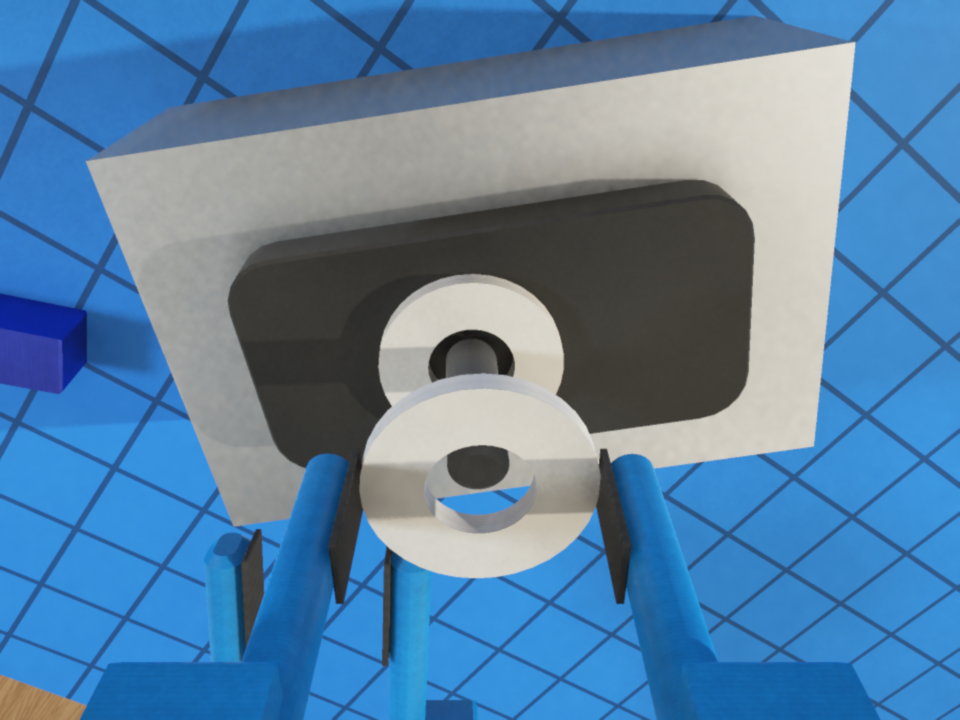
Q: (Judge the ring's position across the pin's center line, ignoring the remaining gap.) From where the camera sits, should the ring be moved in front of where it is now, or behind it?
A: behind
